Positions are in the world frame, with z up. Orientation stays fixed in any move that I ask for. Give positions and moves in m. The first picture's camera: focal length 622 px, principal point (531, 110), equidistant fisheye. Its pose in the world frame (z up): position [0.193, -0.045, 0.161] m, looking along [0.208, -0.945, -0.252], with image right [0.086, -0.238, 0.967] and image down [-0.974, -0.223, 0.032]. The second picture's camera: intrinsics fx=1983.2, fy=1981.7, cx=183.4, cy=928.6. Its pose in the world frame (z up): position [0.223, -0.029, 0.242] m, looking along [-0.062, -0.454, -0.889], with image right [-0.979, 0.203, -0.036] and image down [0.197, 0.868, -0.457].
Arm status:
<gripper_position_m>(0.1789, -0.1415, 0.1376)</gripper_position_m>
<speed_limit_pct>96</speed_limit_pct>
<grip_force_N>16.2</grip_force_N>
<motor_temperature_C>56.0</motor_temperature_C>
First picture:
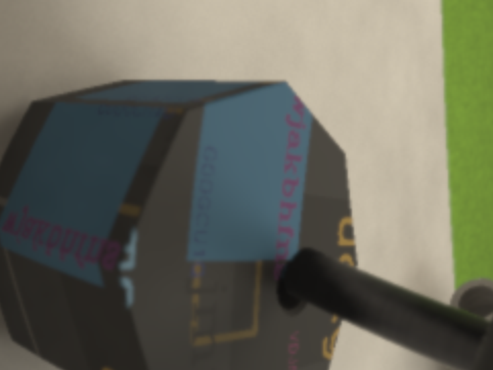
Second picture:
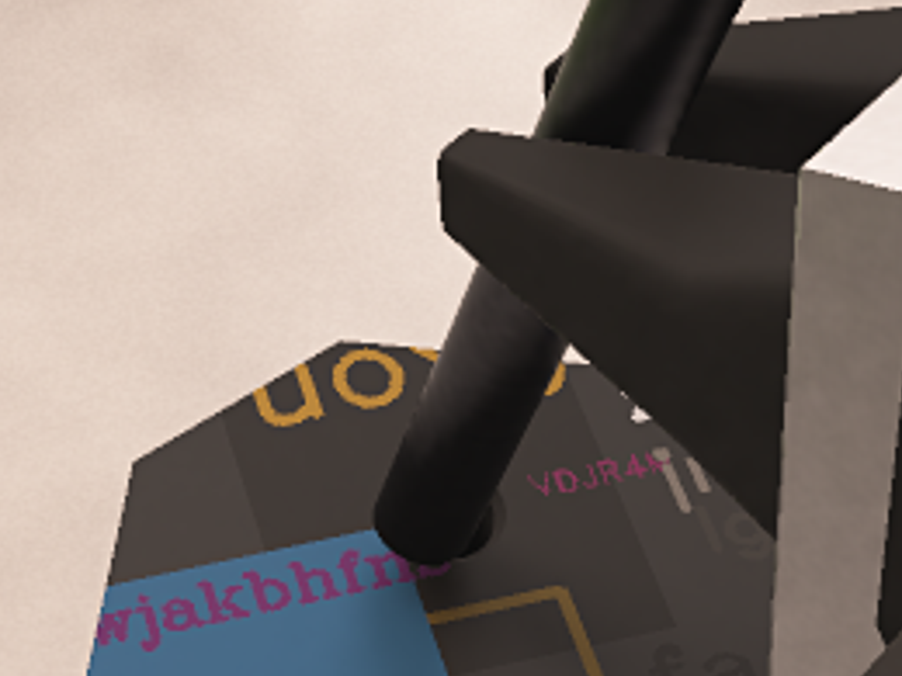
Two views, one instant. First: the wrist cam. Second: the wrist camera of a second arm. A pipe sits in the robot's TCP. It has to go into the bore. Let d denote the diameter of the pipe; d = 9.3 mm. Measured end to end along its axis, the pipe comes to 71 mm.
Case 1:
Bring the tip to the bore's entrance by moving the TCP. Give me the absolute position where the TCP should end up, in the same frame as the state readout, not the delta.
(0.1757, -0.1449, 0.1341)
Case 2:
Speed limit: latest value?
96%
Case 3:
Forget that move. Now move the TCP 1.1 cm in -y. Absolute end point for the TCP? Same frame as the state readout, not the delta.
(0.1789, -0.1525, 0.1376)
